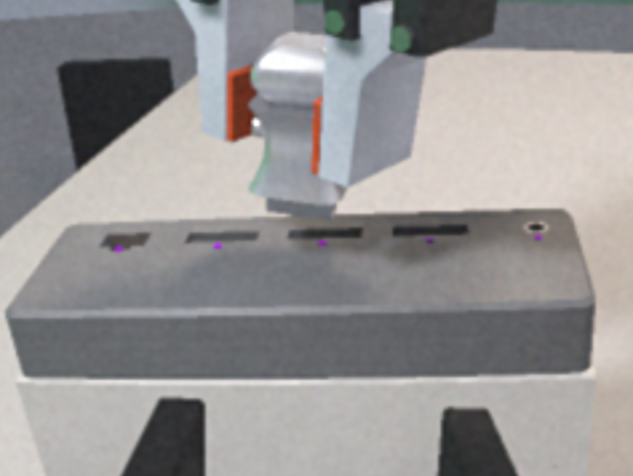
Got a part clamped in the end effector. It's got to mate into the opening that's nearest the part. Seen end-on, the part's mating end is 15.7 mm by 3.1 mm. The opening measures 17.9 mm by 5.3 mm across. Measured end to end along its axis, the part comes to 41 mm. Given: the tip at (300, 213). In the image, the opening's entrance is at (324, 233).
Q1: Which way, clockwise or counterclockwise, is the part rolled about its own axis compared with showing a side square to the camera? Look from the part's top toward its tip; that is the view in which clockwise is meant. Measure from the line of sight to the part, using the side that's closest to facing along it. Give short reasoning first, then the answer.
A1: Across its tip, its midline runs from (269, 209) to (332, 217)
Square to the camera, that would run from (267, 212) to (333, 214)
So it's rolled about 13° clockwise
So: clockwise
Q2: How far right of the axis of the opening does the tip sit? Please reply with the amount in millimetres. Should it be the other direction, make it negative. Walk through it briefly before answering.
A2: Tip at (300, 213), opening at (324, 233)
Gap along the axis ≈ 8.8 mm
Pushed straight in, it lands at (304, 247)
Its miss has a component of 22.1 px left
Scale that way ≈ 4.24 px/mm
Offset = 22.1 / 4.24 = 5.2 mm
So: -5.2
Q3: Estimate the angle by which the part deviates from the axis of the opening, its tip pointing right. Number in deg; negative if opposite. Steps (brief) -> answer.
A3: Tip at (300, 213)
30 mm back along its center line: (304, 89)
If it were straight, that would be at (287, 88)
The difference has a component of 16.9 px right
At about 4.63 px/mm, that's 16.9 / 4.63 = 3.7 mm
Its top leans asin(3.7 / 30) = 7° that way, so its tip points left
So: -7
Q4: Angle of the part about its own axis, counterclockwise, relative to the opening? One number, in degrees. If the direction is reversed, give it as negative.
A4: -7
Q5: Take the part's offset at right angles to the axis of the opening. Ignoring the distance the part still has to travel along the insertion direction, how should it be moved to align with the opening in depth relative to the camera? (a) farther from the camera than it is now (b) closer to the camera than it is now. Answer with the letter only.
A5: a
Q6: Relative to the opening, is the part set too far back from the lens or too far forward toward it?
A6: Too far forward toward the lens, 6.3 mm.
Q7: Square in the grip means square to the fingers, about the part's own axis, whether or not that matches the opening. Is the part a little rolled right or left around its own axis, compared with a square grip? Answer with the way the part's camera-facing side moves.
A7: right
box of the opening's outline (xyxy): [286, 227, 363, 239]
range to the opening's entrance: 22.6 cm
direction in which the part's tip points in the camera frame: [-0.05, 0.87, 0.49]
